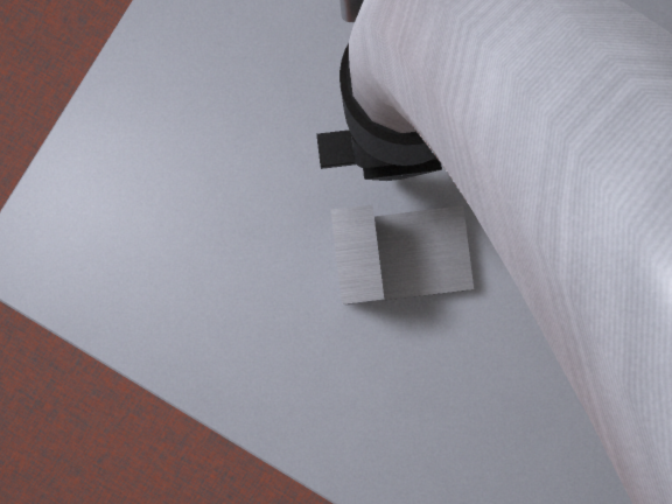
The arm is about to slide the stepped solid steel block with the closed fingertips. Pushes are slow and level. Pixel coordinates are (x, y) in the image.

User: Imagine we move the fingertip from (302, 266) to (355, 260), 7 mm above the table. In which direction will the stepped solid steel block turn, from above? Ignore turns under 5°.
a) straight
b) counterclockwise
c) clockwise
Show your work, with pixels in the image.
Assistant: In the image, it goes mostly right.
The center of mass is at (382, 256).
The push's line passes through the center of mass.
Pushing right, through the center of mass, slides it with almost no turn.
Answer: a
